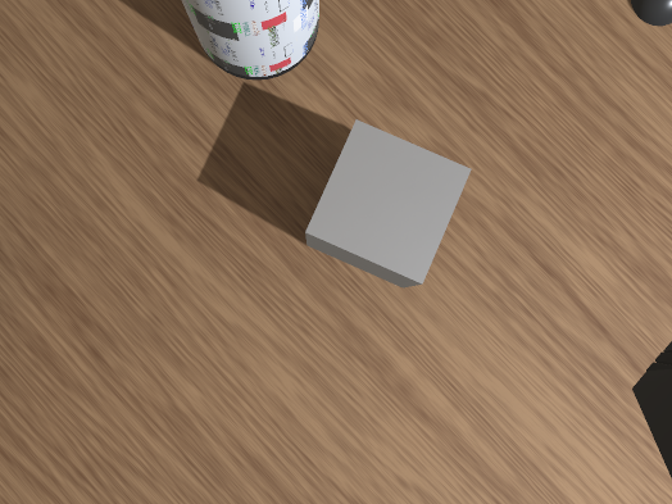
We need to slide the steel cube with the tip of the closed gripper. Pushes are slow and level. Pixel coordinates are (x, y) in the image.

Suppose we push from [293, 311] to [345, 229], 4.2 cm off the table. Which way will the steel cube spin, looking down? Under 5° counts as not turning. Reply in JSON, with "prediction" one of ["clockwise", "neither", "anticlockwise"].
{"prediction": "clockwise"}
